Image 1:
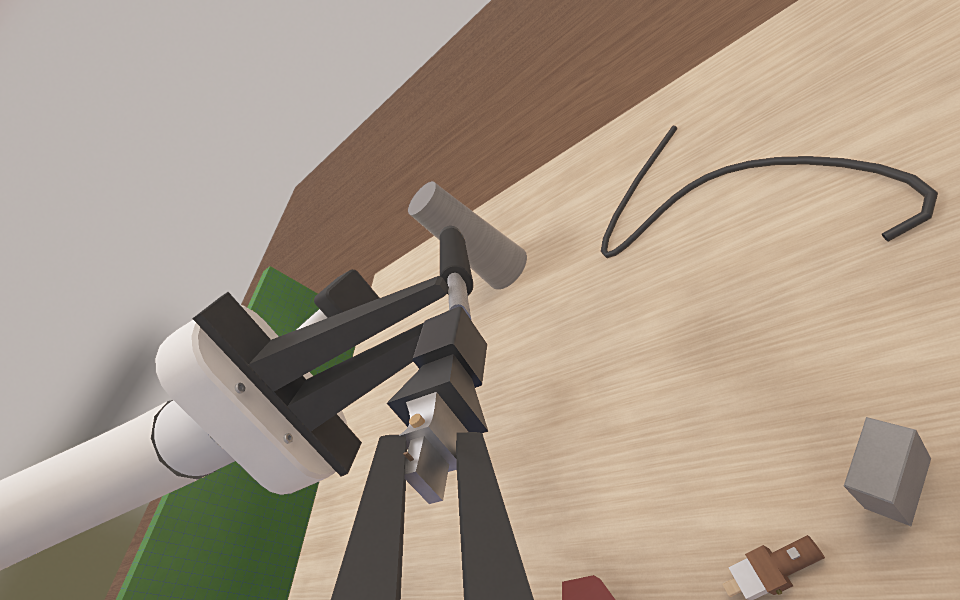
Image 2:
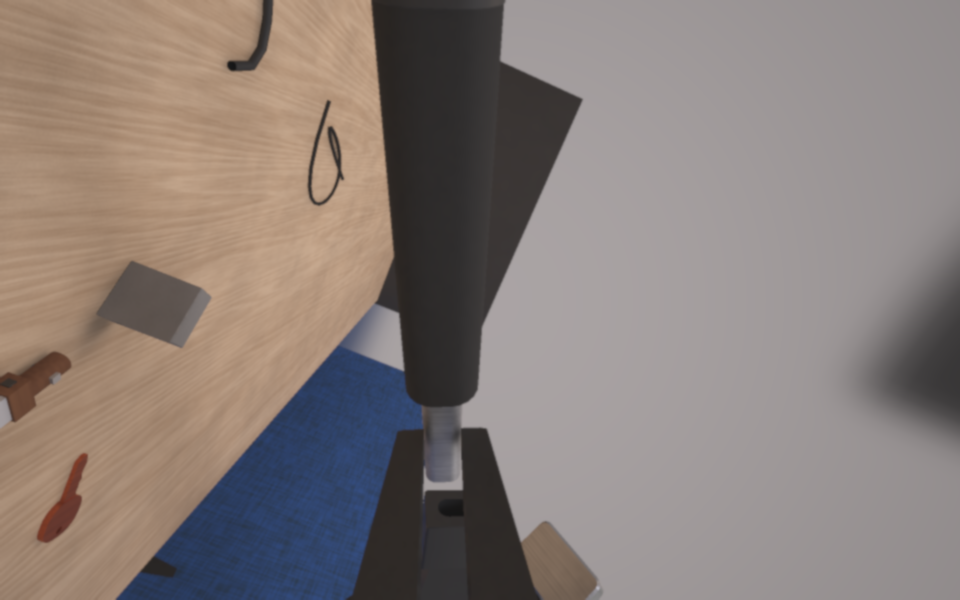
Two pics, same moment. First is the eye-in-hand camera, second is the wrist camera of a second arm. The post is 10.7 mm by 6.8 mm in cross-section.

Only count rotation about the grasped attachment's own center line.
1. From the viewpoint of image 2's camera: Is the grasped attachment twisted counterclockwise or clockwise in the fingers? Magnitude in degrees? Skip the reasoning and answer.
clockwise, 32°

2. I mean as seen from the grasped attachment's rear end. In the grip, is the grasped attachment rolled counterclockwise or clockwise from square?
counterclockwise

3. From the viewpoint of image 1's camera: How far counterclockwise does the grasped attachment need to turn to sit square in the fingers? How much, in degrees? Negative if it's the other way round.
-32

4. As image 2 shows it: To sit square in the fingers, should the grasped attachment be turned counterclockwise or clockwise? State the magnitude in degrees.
counterclockwise, 32°
